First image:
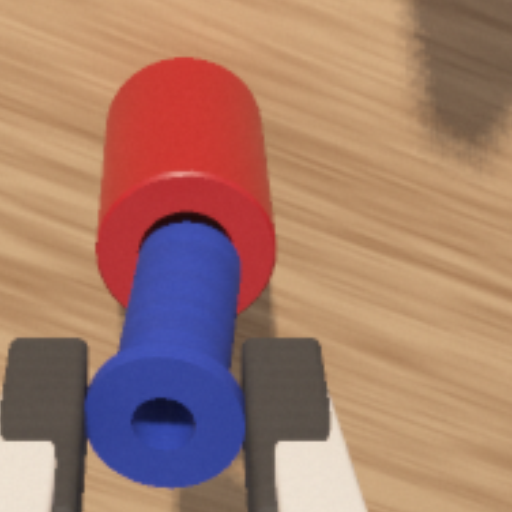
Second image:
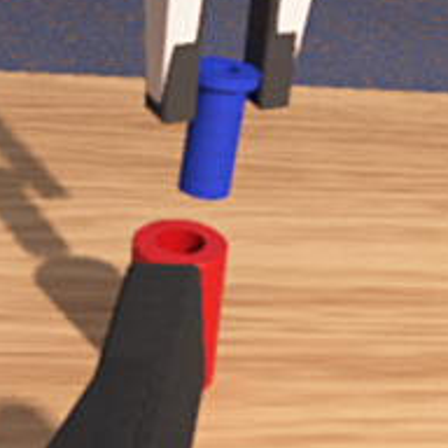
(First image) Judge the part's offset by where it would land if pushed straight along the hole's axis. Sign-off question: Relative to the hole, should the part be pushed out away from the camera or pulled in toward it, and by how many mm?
Out away from the camera, 6.8 mm
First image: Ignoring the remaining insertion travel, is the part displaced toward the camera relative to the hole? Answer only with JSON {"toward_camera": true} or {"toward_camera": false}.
{"toward_camera": true}
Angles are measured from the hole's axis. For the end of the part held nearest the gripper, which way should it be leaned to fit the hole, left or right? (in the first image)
right
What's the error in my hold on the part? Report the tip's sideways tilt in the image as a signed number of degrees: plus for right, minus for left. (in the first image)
6°
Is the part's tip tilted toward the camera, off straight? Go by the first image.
Yes.
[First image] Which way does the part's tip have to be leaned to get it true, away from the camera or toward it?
Away
